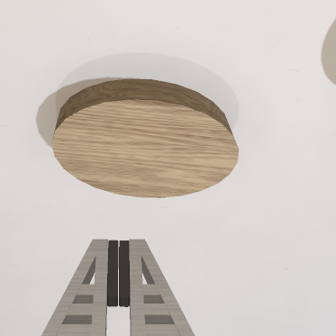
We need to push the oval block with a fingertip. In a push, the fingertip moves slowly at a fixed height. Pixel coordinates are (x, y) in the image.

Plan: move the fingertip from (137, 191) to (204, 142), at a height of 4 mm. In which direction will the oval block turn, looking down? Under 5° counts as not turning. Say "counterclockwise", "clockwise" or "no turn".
counterclockwise

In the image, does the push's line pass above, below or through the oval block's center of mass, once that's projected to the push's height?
Below it

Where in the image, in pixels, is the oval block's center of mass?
(145, 140)
